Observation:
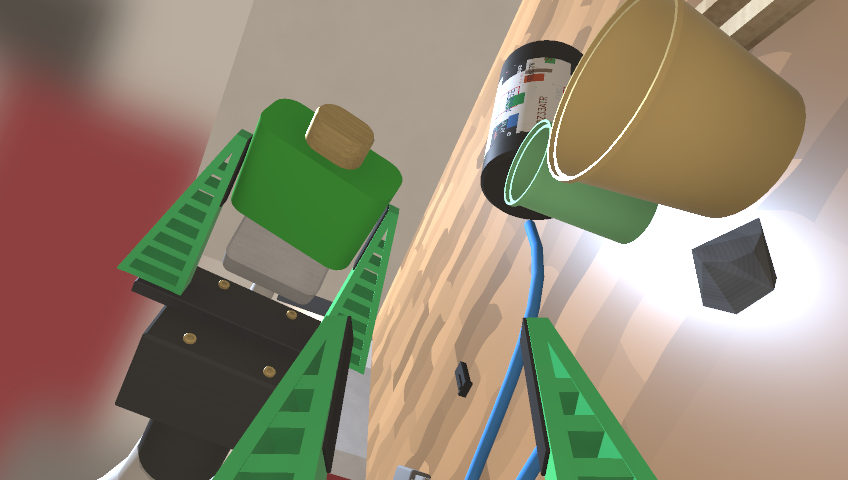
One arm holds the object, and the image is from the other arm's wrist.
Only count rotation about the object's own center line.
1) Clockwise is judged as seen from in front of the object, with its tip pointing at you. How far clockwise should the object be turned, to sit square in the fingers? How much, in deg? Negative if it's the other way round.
-10
